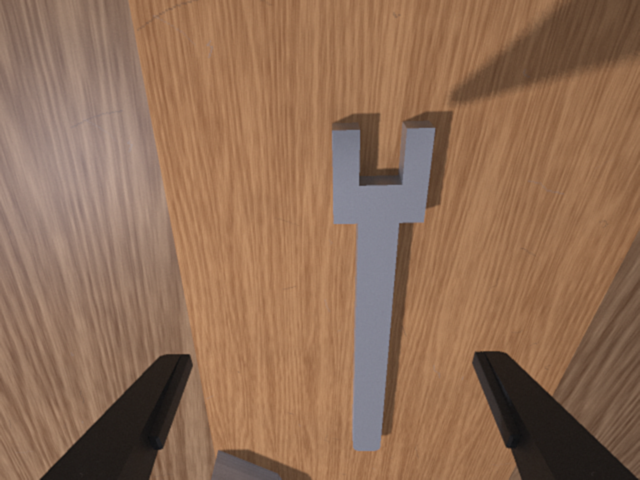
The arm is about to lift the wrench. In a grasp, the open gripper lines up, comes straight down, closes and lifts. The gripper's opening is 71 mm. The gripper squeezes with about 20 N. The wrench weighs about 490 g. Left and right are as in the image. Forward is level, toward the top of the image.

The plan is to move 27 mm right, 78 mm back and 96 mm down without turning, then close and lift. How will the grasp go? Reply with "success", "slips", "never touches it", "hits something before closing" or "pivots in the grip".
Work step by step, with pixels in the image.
Open fingertips: (312, 323) and (438, 321)
Their height above the table: 14 mm
Way in: clear.
Between the pads: nothing. They close 2 mm short of it.
Answer: never touches it

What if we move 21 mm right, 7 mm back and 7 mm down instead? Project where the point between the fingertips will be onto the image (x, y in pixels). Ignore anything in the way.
(406, 356)

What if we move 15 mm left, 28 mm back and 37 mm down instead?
(287, 332)

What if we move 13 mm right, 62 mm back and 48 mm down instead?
(357, 371)

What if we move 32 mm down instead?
(330, 280)

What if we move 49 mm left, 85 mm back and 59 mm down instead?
(228, 383)

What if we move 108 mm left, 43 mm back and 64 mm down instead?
(90, 311)

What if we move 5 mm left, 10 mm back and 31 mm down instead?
(315, 307)

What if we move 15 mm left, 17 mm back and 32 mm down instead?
(286, 320)
